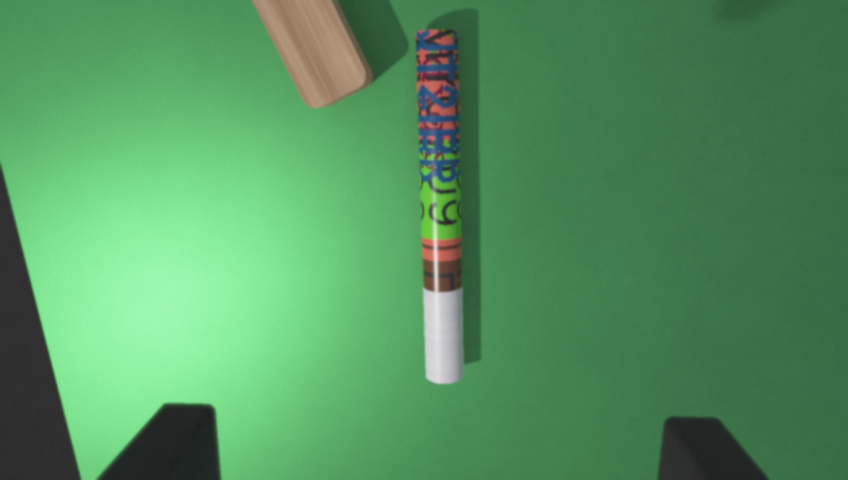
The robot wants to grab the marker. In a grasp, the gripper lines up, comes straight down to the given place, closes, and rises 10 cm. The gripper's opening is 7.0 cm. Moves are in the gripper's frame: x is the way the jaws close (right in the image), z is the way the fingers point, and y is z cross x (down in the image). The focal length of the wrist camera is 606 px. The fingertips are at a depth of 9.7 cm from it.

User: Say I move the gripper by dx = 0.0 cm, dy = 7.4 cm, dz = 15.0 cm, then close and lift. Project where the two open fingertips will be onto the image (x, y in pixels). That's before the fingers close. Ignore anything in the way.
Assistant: [357, 402] and [519, 407]

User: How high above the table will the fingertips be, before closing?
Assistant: 1.1 cm

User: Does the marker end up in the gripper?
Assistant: No.

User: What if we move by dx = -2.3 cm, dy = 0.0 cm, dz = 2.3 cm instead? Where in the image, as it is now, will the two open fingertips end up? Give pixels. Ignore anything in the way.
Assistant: [150, 381] and [500, 391]
